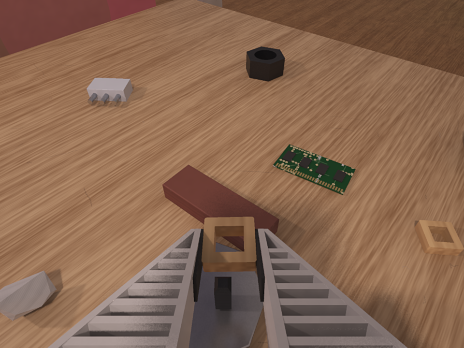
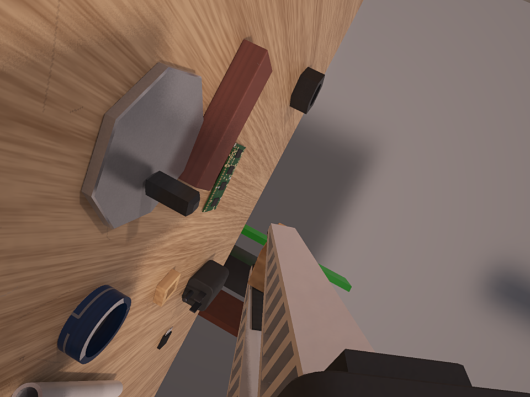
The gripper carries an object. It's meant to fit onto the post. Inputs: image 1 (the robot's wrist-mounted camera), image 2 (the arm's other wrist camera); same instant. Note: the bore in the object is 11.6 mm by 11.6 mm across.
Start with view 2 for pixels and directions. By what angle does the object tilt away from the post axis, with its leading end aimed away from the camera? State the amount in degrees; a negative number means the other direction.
2
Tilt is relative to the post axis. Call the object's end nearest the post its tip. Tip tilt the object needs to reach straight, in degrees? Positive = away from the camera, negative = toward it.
-2°
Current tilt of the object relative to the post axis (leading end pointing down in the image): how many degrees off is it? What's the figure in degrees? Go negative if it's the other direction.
1
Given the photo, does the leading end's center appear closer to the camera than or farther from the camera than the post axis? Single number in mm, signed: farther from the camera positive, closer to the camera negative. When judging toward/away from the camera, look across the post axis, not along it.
1.6
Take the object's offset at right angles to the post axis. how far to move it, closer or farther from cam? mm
closer, 1.6 mm
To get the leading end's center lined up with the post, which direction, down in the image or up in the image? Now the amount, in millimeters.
Up, 3.5 mm
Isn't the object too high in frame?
No
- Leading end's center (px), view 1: (229, 248)
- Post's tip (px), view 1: (222, 282)
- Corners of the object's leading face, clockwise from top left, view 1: (206, 228), (253, 227), (256, 271), (203, 272)
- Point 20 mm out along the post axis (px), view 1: (221, 262)
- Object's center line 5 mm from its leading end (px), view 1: (229, 242)
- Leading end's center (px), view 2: (263, 252)
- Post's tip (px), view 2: (196, 206)
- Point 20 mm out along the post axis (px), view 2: (238, 229)
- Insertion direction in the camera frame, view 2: [-0.88, -0.46, 0.12]
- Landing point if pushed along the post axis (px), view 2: (192, 214)
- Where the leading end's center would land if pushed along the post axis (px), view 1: (230, 285)
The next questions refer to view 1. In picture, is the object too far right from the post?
Yes
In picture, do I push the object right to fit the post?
No
